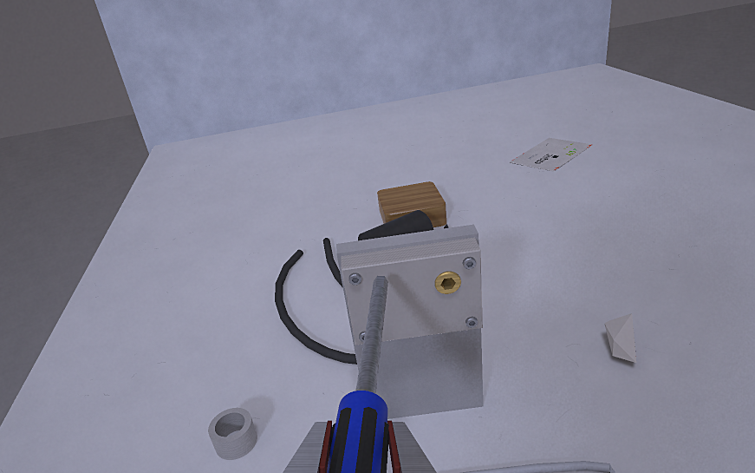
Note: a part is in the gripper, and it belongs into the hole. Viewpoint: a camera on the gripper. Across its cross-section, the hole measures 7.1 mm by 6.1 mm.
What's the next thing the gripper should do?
Tilt the part's tail end 7 degrees right and 6 degrees away from the camera, pivoting on its leading end. Turn it 8 degrees counterclockwise, as seen from its tail end. Move the part 28.4 mm right and 18.3 mm away from the camera. Then slide it straight in.
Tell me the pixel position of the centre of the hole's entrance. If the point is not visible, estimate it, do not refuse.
(448, 283)
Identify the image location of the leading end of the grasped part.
(380, 281)
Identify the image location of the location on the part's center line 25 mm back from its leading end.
(376, 313)
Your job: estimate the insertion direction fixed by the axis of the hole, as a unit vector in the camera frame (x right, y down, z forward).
[-0.04, -0.50, 0.87]
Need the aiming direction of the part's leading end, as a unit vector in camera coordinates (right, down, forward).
[0.10, -0.43, 0.90]
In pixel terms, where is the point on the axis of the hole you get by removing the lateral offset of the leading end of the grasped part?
(453, 299)
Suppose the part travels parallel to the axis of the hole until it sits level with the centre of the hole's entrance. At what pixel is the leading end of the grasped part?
(378, 265)
